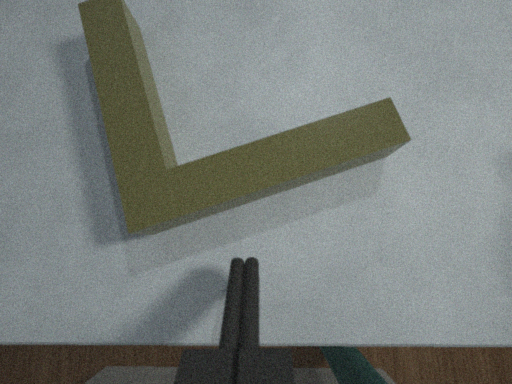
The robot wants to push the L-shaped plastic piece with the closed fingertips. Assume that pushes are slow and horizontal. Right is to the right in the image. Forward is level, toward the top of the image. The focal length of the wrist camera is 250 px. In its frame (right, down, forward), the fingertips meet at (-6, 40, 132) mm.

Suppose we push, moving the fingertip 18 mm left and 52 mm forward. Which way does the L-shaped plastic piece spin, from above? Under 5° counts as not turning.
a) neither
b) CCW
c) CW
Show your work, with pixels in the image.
The push goes from (245, 268) to (213, 173).
In the image, it goes mostly up.
The center of mass is at (202, 134).
The push's line passes through the center of mass.
Pushing up, through the center of mass, slides it with almost no turn.
Answer: a

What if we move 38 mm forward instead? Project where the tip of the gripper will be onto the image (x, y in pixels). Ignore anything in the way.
(246, 197)

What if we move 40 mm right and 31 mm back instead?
(325, 334)

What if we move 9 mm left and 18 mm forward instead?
(228, 232)

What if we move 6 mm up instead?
(244, 269)
